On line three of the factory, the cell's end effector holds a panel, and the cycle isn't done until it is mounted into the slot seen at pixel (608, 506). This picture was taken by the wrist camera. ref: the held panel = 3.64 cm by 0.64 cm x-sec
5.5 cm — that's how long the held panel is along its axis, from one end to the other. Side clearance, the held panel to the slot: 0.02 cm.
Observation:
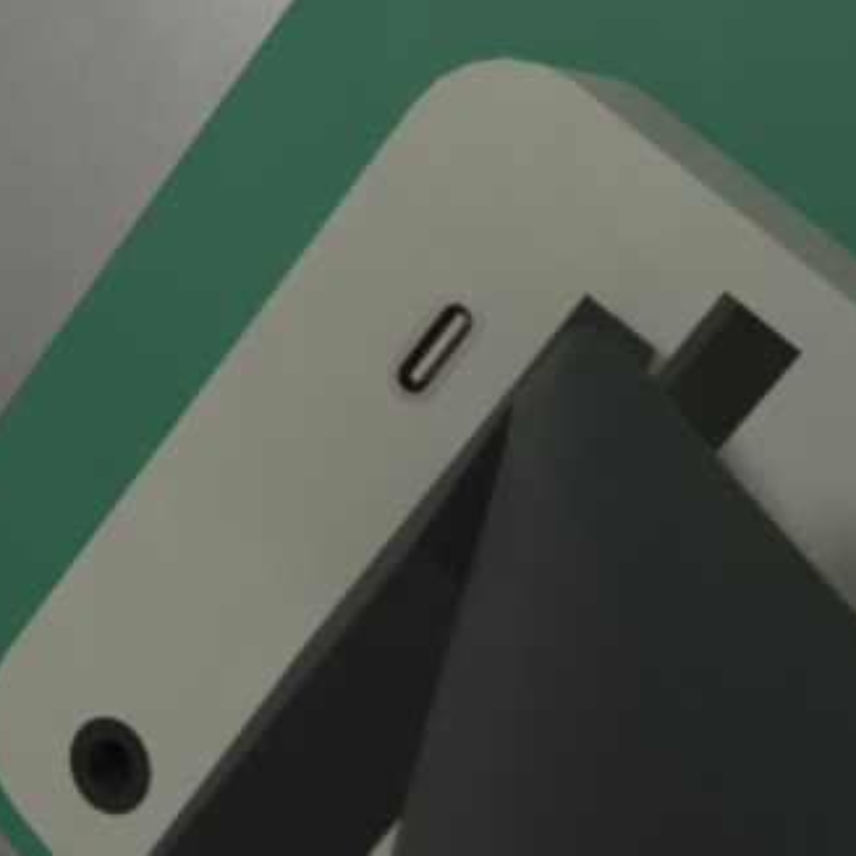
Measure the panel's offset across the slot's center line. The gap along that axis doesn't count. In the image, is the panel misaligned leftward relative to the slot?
Yes

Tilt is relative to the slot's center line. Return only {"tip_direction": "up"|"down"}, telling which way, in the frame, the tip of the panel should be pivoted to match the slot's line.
{"tip_direction": "down"}

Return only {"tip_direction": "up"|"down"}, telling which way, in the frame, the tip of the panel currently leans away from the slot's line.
{"tip_direction": "up"}

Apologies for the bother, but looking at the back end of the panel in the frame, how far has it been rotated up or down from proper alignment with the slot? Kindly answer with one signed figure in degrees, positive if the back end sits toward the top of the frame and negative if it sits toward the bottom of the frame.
-5°

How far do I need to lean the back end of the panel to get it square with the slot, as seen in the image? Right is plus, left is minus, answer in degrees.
-7°

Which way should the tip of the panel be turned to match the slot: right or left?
Right
